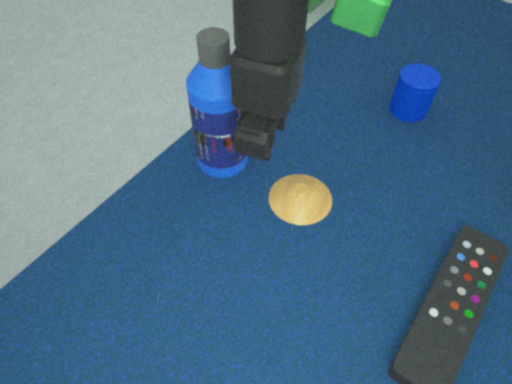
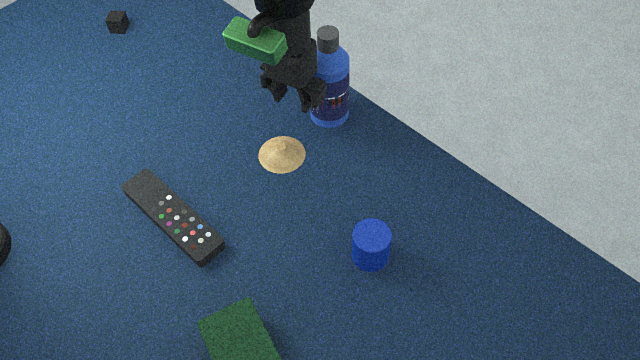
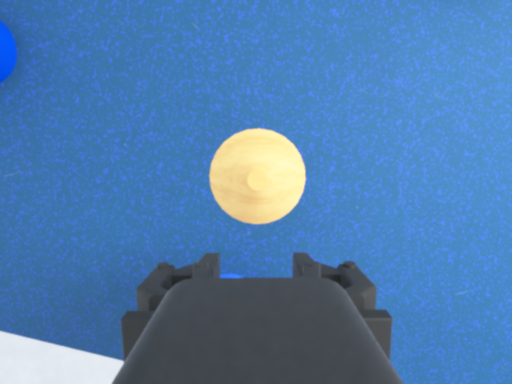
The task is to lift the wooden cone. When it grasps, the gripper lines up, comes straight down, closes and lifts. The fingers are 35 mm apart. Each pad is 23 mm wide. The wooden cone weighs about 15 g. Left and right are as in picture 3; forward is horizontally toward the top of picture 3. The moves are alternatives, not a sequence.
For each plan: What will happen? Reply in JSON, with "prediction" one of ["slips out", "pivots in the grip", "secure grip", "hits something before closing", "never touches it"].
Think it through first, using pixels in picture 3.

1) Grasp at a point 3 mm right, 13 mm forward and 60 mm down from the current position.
Open fingertips: [235, 220] and [287, 220]
Their height above the table: 9 mm
Way in: clear.
The fingers overlap it by 2 mm from their tips.
They meet a corner or a slope.
That's too steep for friction to hold.
Answer: {"prediction": "slips out"}

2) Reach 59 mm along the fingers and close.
Open fingertips: [230, 239] and [282, 239]
Their height above the table: 11 mm
Way in: clear.
Between the pads: nothing. They close 8 mm short of it.
Answer: {"prediction": "never touches it"}
